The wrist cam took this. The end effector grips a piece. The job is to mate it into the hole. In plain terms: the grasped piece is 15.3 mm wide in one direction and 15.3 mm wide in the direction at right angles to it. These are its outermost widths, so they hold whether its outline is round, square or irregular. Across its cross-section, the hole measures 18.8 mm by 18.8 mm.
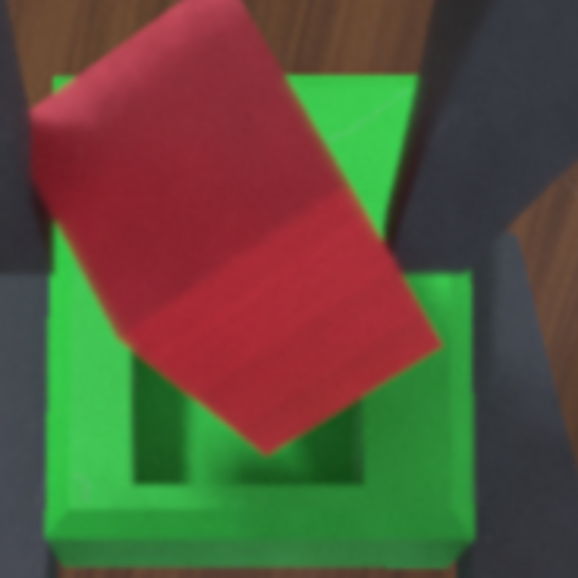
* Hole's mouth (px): (246, 370)
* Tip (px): (305, 318)
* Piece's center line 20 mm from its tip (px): (225, 221)
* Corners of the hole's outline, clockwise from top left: (131, 258), (362, 258), (363, 484), (129, 484)
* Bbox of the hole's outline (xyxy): [129, 258, 363, 484]
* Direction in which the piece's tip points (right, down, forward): [0.33, 0.09, 0.94]
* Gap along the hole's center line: 7 mm
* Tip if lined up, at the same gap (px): (248, 341)
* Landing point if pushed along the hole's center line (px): (300, 349)
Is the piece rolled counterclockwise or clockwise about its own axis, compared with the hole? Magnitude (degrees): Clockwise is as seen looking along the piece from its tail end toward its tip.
28° counterclockwise
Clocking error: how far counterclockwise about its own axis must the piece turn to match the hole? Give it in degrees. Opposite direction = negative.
-28
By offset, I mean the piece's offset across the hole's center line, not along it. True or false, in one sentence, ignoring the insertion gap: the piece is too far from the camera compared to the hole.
True, it is too far from the camera.
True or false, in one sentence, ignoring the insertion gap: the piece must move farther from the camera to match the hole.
False, it must not move farther from the camera.
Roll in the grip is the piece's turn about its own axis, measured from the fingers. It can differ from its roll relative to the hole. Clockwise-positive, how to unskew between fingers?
+28°
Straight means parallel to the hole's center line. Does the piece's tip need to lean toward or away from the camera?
It needs to lean toward the camera.
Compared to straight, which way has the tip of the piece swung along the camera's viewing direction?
Away from the camera
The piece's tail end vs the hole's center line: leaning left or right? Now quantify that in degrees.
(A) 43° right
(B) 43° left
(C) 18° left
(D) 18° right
C
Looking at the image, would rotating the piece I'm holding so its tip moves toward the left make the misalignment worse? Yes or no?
No
